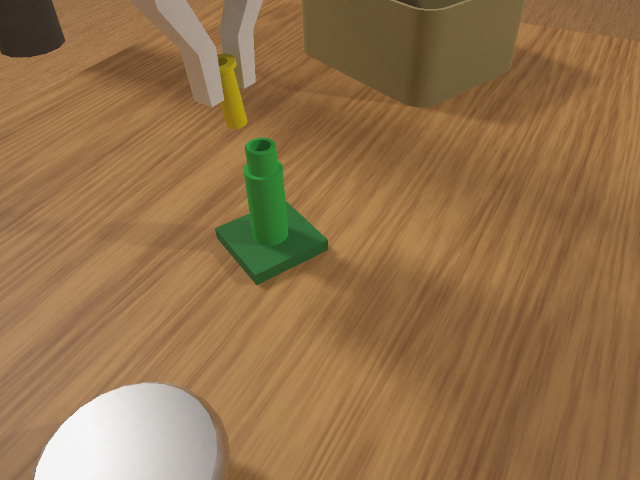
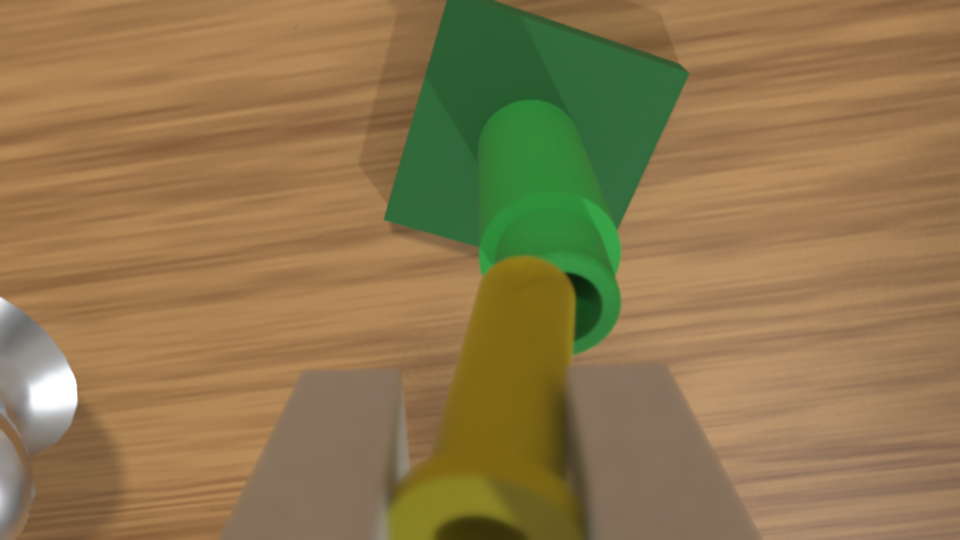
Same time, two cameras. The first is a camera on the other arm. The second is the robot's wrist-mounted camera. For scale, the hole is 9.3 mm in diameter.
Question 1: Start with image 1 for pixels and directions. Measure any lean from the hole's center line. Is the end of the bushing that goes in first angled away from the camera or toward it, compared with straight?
away
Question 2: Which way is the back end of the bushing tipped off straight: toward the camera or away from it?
The back end is tipped toward the camera.
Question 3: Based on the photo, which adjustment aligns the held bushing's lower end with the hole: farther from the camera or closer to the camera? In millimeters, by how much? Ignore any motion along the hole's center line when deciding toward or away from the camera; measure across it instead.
2.4 mm closer
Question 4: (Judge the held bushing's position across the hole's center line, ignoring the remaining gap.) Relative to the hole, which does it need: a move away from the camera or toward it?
toward
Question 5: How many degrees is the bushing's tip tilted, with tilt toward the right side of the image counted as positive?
6°
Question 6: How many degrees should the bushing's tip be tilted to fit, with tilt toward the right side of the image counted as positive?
-6°
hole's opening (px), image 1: [260, 145]
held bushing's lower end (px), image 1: [236, 122]
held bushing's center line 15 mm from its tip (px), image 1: [228, 92]
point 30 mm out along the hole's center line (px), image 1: [252, 79]
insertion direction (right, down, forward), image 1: [0.02, 0.74, 0.67]
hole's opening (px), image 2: [559, 308]
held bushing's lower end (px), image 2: [525, 299]
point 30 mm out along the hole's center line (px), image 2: [602, 529]
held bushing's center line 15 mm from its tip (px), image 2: [508, 404]
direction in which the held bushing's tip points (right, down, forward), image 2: [0.14, -0.47, 0.87]
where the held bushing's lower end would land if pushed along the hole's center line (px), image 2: [519, 246]
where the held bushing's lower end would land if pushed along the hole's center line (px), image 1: [240, 144]
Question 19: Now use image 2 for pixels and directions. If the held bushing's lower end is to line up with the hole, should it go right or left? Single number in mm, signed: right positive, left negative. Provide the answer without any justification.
3.2
